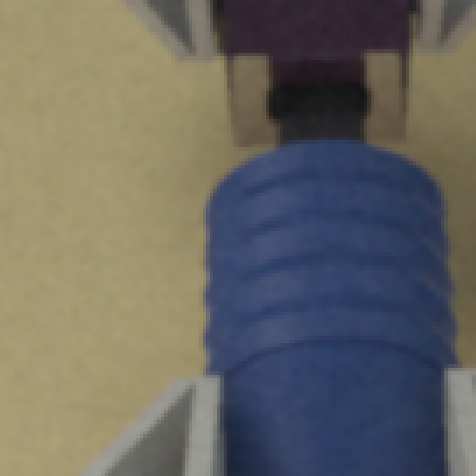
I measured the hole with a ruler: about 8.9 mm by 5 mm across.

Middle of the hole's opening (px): [318, 103]
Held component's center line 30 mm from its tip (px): [333, 414]
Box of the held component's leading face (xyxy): [277, 113, 365, 147]
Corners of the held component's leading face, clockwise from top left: [277, 116], [365, 113], [365, 144], [279, 147]
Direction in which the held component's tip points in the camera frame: [-0.03, -0.87, 0.48]
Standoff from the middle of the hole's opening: 3 mm
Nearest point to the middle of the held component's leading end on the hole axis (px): [319, 129]
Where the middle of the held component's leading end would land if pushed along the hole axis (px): [321, 104]

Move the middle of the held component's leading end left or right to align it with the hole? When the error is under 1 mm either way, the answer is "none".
none

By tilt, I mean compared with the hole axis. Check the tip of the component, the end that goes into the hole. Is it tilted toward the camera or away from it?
Away from it

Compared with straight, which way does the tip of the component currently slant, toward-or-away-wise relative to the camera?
Away from the camera
